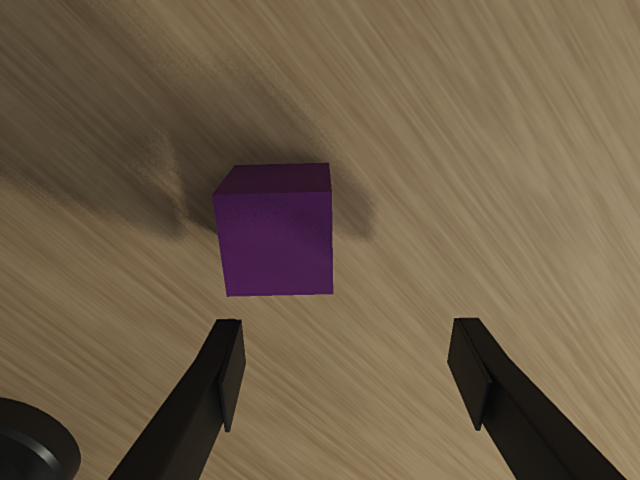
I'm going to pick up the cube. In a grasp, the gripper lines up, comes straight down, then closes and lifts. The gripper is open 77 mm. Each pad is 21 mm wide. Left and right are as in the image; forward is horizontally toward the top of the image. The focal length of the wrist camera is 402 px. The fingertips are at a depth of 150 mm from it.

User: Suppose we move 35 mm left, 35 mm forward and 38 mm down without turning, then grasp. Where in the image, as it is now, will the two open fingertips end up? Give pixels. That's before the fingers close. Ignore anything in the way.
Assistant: (170, 216) and (352, 215)

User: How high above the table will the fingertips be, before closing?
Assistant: 23 mm

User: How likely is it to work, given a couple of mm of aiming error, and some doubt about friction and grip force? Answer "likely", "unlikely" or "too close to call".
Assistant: likely

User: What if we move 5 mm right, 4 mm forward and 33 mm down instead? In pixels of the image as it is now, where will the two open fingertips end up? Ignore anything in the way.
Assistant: (267, 286) and (441, 285)

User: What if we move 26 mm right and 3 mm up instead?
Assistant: (314, 346) and (524, 345)

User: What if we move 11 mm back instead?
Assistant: (246, 363) and (446, 362)

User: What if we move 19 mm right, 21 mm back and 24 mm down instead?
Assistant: (299, 344) and (471, 343)
